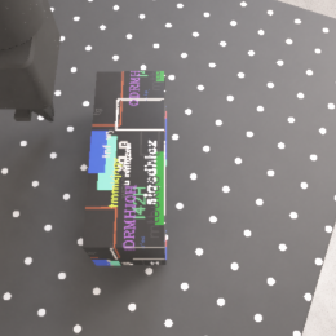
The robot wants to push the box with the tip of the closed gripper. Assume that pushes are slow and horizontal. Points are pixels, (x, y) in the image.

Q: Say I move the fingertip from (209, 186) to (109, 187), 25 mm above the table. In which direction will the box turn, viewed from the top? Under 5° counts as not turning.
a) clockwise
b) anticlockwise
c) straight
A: a
